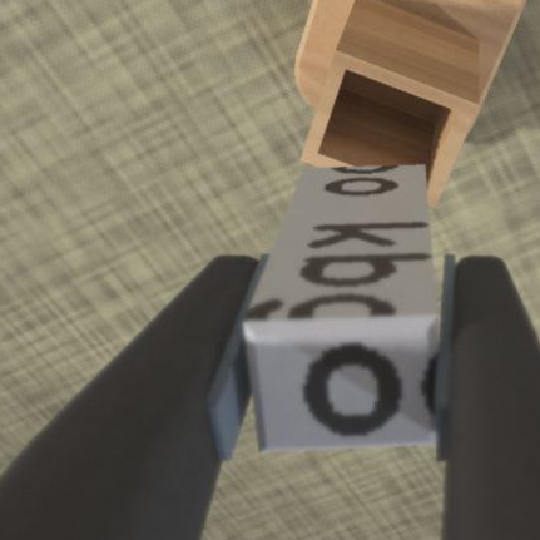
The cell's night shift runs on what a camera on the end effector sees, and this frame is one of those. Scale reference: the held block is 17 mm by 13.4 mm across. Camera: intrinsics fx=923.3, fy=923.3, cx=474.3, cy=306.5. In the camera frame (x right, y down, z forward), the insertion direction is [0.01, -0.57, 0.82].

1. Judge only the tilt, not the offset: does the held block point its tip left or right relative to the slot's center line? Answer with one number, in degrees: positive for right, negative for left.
-2
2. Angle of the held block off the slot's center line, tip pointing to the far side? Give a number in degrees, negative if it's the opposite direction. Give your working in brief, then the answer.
Tip at [367, 209]
50 mm back along its center line: [348, 366]
If it were straight, that would be at [316, 450]
The difference has a component of 80.4 px to the near side
At about 7.74 px/mm, that's 80.4 / 7.74 = 10.4 mm
Its back end leans asin(10.4 / 50) = 12° that way, so its tip points to the far side
Final answer: 12
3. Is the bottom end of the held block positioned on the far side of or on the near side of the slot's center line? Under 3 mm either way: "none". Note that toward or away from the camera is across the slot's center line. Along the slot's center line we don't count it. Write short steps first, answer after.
Tip at [367, 209], slot at [387, 133]
Gap along the axis ≈ 15.7 mm
Pushed straight in, it lands at [377, 162]
Its miss has a component of 30.7 px to the far side
Scale that way ≈ 5.81 px/mm
Offset = 30.7 / 5.81 = 5.3 mm
Final answer: Far side
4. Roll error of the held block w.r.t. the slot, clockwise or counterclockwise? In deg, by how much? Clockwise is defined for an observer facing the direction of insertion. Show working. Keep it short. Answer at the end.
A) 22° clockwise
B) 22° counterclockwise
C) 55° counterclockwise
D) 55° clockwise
Across its tip, its midline runs from [314, 211] to [419, 208]
Matched to the slot, that would run from [317, 192] to [416, 226]
So it's rolled about 22° counterclockwise
Final answer: B
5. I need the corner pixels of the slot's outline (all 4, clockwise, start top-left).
[345, 68], [460, 112], [427, 192], [317, 153]
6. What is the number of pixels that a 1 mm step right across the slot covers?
6.5
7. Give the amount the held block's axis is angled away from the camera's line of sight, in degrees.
17
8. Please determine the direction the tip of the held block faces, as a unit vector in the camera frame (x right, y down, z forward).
[-0.07, -0.39, 0.92]
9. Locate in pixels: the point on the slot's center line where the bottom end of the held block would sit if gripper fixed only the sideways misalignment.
[378, 178]
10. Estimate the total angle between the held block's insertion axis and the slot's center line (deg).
12
